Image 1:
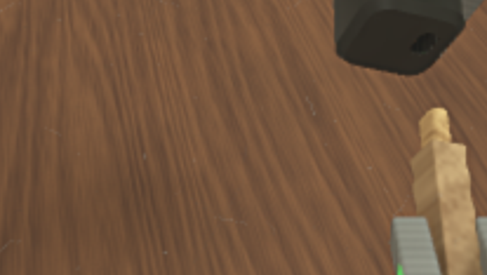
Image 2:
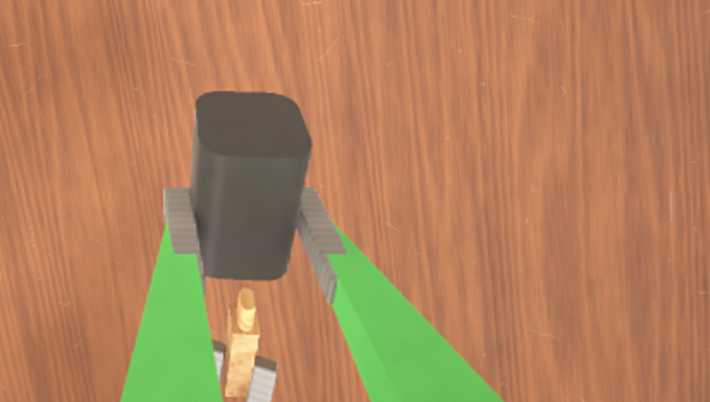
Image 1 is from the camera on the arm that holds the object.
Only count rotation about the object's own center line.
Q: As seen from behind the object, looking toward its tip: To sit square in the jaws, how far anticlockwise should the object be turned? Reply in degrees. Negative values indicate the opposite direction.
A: +19.0
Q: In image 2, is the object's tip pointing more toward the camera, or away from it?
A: toward
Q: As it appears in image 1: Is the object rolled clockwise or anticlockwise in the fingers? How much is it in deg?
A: clockwise, 19.0°
